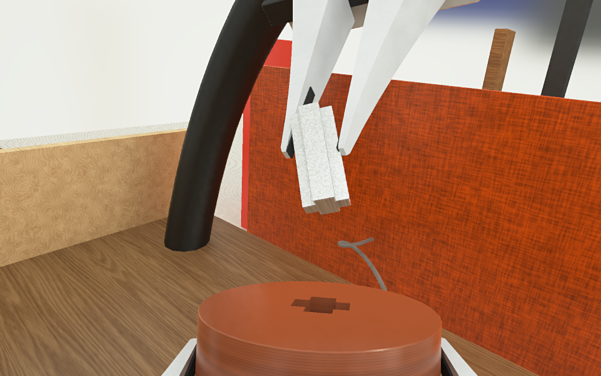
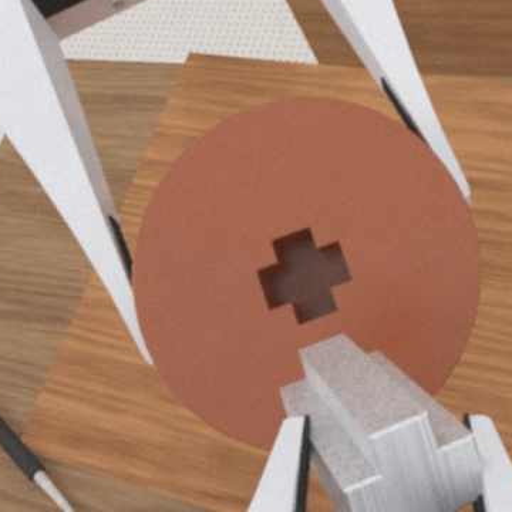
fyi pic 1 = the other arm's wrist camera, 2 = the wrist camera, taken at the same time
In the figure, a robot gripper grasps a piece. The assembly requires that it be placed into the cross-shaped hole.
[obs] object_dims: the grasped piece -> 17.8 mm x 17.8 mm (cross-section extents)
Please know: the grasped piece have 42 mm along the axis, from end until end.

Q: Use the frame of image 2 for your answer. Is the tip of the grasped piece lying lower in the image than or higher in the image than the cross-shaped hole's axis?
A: Lower
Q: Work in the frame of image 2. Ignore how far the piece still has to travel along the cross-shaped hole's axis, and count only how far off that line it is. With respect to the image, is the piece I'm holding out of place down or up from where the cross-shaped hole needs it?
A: down
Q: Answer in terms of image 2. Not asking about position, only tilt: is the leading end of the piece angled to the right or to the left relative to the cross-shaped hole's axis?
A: Left
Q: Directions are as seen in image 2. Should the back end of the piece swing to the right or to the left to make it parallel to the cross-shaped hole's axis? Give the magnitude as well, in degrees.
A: 18° left
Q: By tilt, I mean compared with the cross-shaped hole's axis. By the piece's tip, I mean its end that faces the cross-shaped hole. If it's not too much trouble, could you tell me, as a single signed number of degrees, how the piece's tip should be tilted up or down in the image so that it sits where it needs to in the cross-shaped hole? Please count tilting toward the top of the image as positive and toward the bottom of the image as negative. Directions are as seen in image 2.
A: -13°
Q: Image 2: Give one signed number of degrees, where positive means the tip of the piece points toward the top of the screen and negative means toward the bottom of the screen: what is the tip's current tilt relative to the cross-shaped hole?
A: 13
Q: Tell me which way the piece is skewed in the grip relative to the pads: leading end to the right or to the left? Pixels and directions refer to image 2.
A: Left
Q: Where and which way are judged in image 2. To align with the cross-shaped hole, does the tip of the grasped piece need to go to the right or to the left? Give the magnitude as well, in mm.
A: 8.7 mm left
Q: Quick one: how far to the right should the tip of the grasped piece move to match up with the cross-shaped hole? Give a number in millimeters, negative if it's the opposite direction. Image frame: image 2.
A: -8.7
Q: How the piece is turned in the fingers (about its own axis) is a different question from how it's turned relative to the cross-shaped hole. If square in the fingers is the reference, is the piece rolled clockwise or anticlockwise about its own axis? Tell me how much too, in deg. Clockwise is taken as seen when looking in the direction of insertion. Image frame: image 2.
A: 15° anticlockwise
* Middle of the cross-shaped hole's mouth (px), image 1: (321,304)
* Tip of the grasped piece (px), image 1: (327,206)
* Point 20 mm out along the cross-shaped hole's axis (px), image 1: (322,242)
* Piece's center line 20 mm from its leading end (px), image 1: (319,160)
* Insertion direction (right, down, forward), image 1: [-0.03, 1.00, -0.03]
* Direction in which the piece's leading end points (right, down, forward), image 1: [0.13, 0.92, -0.37]
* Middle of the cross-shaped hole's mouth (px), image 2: (304,275)
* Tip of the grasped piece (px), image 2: (335,391)
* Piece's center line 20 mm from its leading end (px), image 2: (368,432)
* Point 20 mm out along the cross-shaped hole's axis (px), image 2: (293,269)
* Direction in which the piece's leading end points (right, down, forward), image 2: [-0.25, 0.04, 0.97]
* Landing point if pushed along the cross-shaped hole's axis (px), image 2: (345,380)
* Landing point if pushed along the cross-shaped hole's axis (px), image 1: (324,288)
